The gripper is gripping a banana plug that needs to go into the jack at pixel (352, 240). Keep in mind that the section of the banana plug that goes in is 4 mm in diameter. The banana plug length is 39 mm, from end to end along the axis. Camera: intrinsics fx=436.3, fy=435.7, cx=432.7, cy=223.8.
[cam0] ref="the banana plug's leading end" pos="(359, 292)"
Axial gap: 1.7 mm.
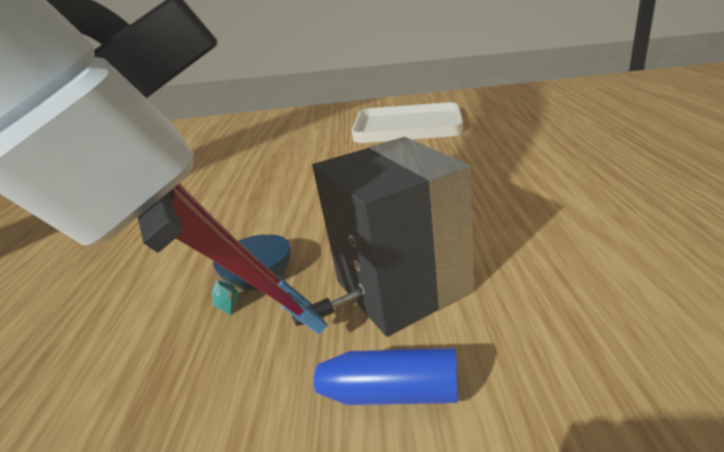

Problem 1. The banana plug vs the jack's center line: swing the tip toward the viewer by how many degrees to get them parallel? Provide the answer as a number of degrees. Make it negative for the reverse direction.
-1
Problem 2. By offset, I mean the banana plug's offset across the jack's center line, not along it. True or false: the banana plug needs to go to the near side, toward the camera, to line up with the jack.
True
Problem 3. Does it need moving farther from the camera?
No.
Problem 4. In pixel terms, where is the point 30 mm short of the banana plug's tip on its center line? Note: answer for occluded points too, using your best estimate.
(309, 314)
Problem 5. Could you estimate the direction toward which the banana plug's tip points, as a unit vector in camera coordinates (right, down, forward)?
[0.83, -0.33, 0.45]
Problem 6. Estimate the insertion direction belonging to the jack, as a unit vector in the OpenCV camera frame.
[0.82, -0.34, 0.47]
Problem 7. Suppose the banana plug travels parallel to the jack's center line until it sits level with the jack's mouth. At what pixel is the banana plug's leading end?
(362, 291)
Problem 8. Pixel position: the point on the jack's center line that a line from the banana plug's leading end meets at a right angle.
(349, 241)
